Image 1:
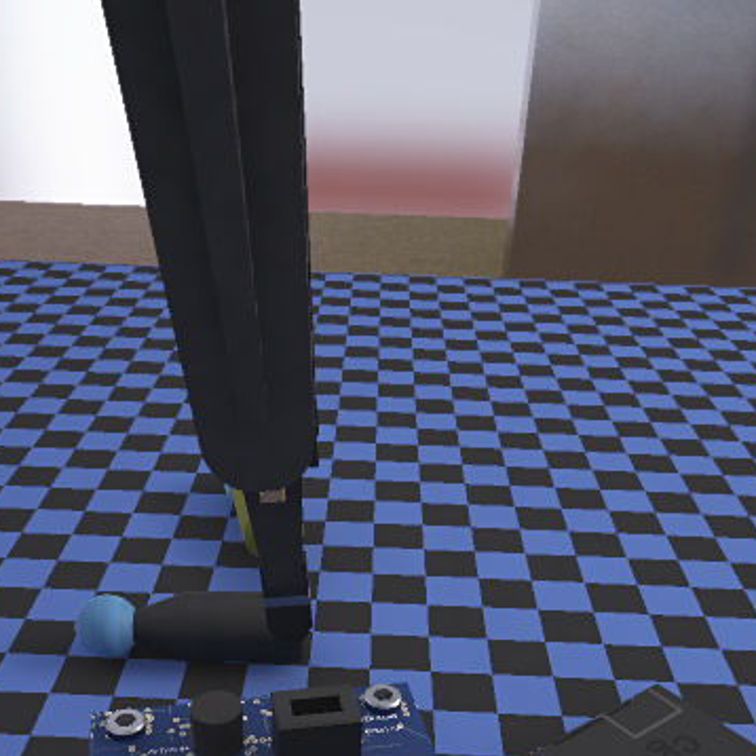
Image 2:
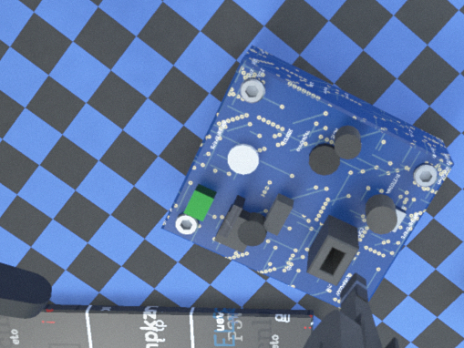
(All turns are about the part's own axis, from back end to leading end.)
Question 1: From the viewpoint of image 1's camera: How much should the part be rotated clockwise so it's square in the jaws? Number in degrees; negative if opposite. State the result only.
+1
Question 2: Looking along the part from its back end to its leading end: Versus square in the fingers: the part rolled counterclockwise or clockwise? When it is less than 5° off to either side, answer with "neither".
neither
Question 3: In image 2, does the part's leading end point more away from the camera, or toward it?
away
